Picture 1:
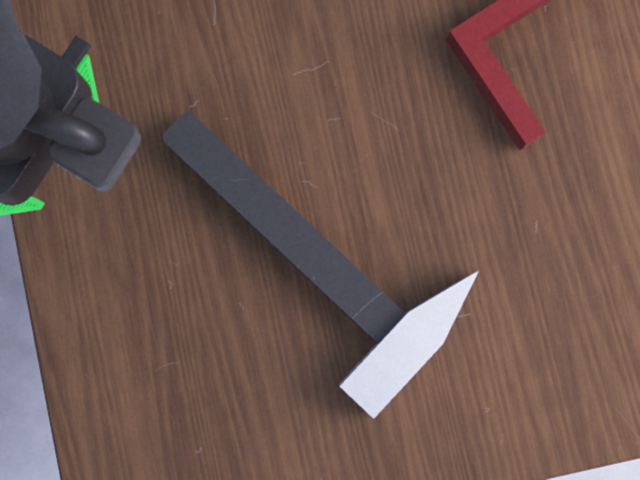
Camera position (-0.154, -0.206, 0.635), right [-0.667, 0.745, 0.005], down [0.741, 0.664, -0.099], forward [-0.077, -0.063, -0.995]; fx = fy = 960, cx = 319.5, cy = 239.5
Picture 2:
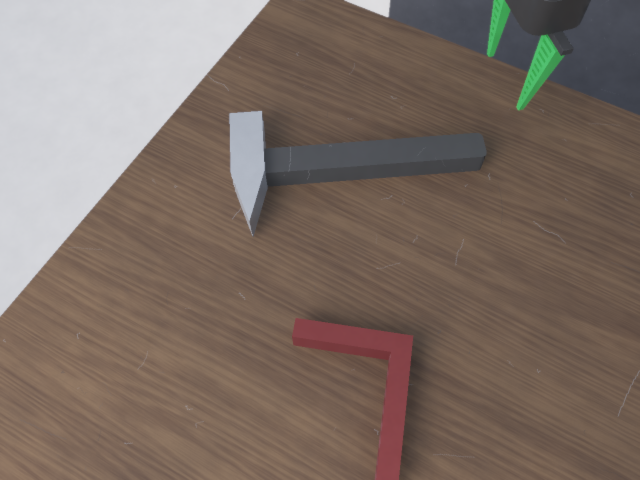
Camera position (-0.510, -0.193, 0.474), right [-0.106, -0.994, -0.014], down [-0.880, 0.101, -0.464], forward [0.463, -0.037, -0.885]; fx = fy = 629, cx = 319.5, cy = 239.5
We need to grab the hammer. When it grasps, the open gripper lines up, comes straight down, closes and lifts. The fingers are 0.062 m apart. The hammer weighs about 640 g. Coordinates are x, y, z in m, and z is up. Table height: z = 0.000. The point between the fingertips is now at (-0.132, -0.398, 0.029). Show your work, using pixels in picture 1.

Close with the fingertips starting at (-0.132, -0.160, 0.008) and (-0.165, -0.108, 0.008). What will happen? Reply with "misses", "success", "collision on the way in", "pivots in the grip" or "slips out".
Open fingertips: (345, 408) and (440, 424)
Their height above the table: 0.008 m
Way in: clear.
The fingers overlap it by 0.021 m from their tips.
They meet a corner or a slope.
That's too steep for friction to hold.
Answer: slips out
